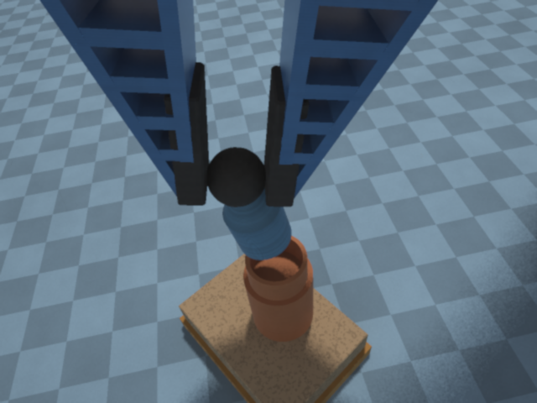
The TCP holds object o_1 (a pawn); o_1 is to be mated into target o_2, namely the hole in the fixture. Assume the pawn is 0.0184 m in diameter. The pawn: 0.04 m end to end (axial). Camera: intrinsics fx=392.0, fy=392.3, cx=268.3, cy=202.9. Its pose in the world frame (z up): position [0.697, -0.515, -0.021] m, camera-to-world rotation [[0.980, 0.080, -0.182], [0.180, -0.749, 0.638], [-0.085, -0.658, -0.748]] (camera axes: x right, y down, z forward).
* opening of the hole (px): (275, 257)
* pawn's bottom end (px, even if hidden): (265, 236)
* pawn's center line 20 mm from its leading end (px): (248, 201)
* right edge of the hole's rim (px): (302, 253)
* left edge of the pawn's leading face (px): (240, 242)
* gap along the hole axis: 11.8 mm
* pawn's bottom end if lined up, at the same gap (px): (273, 238)
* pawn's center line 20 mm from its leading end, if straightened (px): (259, 196)
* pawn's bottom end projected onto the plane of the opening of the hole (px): (268, 256)

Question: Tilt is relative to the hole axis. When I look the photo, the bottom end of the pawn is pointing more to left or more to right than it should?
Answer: right

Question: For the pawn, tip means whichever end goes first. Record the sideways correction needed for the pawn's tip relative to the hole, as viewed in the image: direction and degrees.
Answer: Left, 10°

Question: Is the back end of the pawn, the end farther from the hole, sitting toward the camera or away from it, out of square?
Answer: Toward the camera

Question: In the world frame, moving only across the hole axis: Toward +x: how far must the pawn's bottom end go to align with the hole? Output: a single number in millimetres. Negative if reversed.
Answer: 2.9

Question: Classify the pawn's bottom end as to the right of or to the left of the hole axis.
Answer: left

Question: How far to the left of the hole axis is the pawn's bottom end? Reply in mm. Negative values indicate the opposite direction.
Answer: 2.6

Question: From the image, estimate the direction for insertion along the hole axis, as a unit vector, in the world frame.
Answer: [0.00, 0.00, -1.00]

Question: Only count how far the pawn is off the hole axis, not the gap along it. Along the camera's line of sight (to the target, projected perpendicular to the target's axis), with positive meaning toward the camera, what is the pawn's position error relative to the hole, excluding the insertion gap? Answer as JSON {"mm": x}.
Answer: {"mm": -1.2}
